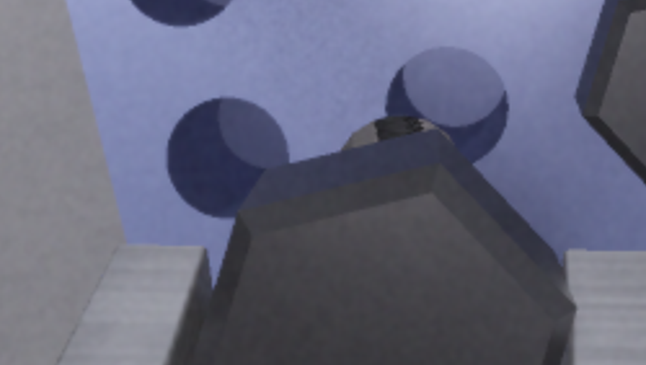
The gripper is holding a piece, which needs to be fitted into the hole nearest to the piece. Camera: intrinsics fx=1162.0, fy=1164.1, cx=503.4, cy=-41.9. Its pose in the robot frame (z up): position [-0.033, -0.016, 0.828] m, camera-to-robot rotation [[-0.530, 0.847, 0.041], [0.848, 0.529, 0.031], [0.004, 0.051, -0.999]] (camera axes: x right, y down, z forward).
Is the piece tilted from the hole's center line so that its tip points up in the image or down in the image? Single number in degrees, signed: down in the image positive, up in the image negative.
1
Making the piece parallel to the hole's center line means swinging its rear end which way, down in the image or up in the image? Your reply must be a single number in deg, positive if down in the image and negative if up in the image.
1
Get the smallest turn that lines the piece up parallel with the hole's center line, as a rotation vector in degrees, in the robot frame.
[2, 3, 0]
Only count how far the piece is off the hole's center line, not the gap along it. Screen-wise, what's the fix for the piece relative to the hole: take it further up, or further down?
Take it further up on the screen.
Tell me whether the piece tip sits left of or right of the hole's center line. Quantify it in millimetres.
Left, 4.7 mm
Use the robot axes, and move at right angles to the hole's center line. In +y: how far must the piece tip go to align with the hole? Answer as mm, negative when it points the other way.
1.9
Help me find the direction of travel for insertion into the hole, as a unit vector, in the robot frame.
[0.00, 0.00, -1.00]
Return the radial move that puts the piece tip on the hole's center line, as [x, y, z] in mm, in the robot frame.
[-5.9, 1.9, 0.0]
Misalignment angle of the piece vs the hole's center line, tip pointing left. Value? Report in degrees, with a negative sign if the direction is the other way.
4
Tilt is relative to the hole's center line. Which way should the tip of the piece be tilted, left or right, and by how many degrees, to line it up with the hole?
Right, 4 degrees
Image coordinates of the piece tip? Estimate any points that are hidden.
[398, 178]
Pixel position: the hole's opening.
[447, 108]
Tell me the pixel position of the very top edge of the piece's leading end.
[398, 118]
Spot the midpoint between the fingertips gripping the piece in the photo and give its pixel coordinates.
[387, 299]
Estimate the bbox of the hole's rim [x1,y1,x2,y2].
[385, 47, 508, 168]
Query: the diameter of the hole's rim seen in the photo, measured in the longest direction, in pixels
123 px
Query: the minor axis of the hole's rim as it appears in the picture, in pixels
121 px
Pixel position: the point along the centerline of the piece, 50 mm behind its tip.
[383, 317]
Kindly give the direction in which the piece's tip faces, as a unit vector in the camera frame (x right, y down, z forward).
[-0.07, -0.03, 1.00]
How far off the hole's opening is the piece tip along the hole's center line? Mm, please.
Unclear from nearly end-on: probably 18 to 35 mm. A look from the side would help.
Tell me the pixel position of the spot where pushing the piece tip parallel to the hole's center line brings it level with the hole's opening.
[414, 135]
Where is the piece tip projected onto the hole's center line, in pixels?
[437, 145]
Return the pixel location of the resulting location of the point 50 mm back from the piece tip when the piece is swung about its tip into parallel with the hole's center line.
[343, 332]
